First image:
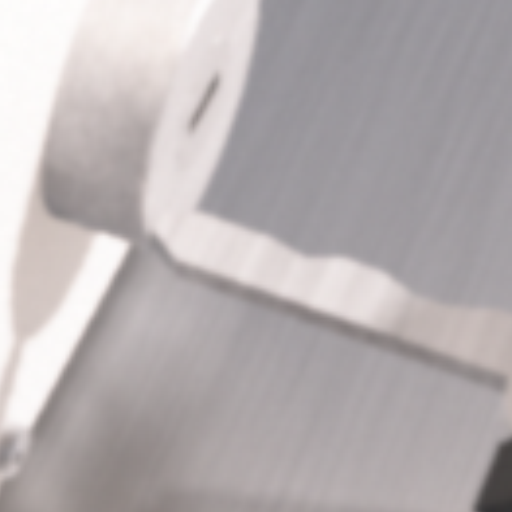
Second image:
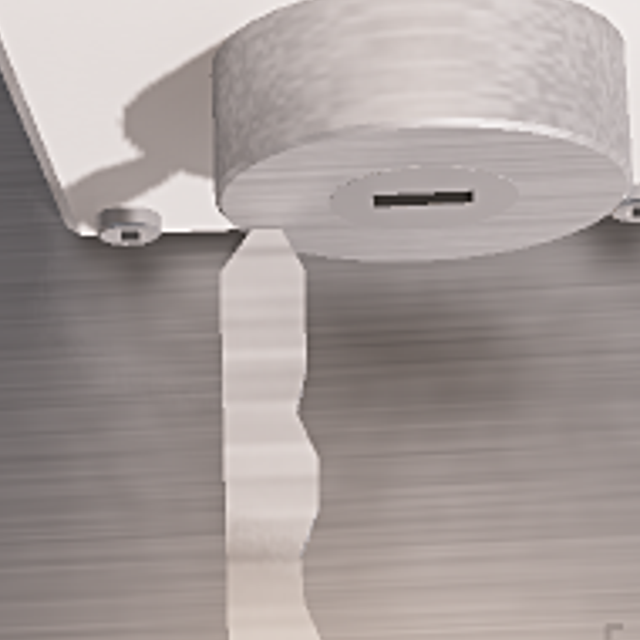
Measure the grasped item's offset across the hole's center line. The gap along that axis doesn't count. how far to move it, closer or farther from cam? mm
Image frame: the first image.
farther, 2.3 mm
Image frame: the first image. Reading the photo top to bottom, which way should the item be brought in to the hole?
Toward the top
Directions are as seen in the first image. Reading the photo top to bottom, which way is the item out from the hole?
Toward the bottom
